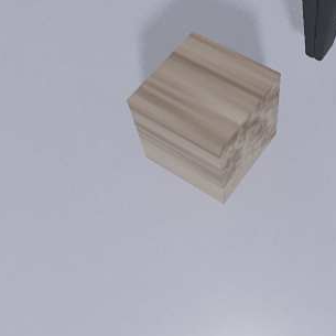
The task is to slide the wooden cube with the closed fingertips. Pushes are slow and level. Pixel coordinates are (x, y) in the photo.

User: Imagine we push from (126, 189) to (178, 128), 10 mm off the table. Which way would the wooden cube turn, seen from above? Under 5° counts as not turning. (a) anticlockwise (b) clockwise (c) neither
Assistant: b
